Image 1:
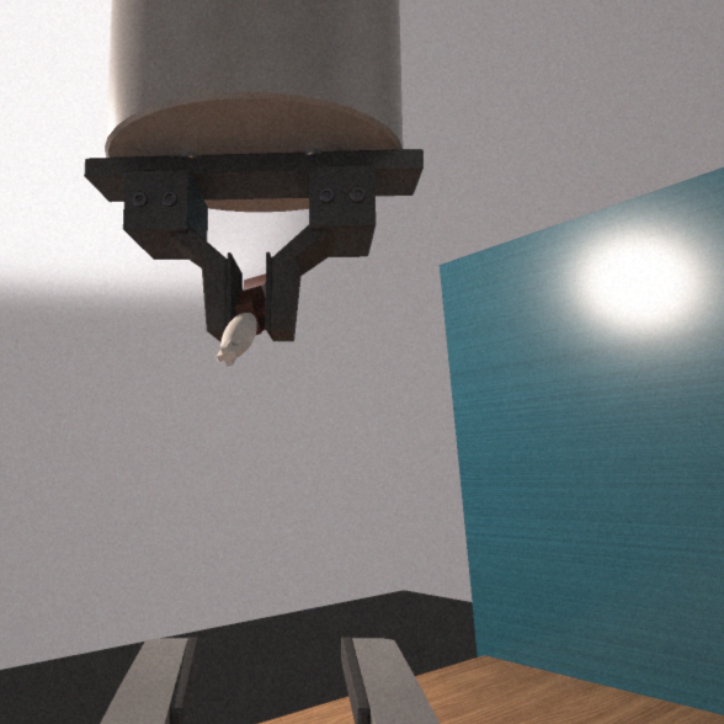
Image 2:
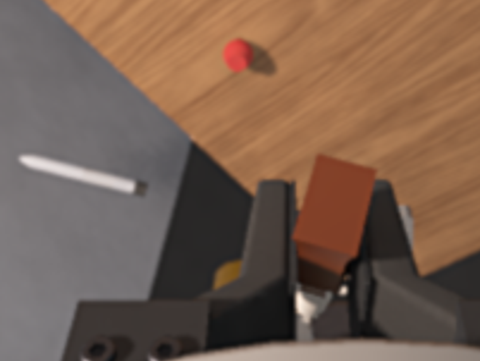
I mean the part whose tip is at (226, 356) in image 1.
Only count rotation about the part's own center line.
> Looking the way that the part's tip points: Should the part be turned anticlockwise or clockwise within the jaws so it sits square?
anticlockwise
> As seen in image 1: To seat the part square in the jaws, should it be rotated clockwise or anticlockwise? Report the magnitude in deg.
clockwise, 16 degrees
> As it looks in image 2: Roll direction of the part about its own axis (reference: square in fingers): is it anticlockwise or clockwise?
clockwise
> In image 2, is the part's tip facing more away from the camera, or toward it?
away
